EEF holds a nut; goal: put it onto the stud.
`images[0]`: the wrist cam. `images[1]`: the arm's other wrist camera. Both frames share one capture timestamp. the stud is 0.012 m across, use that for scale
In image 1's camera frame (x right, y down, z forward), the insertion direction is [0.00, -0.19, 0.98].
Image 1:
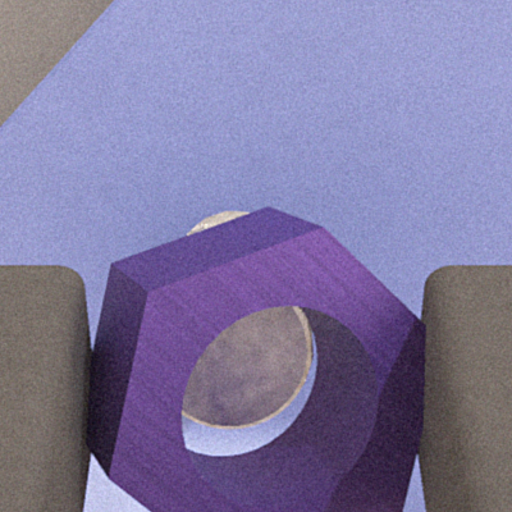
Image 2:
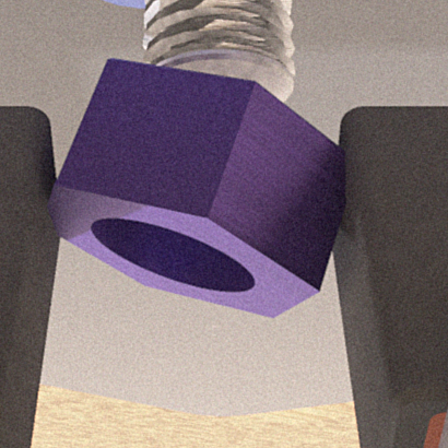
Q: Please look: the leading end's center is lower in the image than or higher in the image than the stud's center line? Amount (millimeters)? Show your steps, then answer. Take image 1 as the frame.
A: Leading end at (230, 366), stud at (229, 352)
Gap along the axis ≈ 3.5 mm
Pushed straight on, it lands at (231, 354)
Its miss has a component of 2.0 px toward the bottom of the picture
Scale that way ≈ 13.88 px/mm
Offset = 2.0 / 13.88 = 0.1 mm
=> Lower, 0.1 mm
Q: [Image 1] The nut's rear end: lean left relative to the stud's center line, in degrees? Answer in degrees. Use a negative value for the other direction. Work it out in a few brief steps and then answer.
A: Leading end at (230, 366)
10 mm back along its center line: (281, 407)
If it were straight, that would be at (227, 410)
The difference has a component of 54.0 px right
At about 16.78 px/mm, that's 54.0 / 16.78 = 3.2 mm
Its rear end leans asin(3.2 / 10) = 19° that way, so its leading end points left
=> -19
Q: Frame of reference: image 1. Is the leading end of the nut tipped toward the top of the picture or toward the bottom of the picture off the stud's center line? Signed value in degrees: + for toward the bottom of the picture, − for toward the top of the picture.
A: 0
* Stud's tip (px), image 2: (218, 92)
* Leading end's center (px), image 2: (216, 132)
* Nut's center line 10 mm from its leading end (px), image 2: (173, 254)
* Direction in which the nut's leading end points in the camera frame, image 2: [0.32, -0.86, 0.39]
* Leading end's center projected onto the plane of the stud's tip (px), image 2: (216, 91)
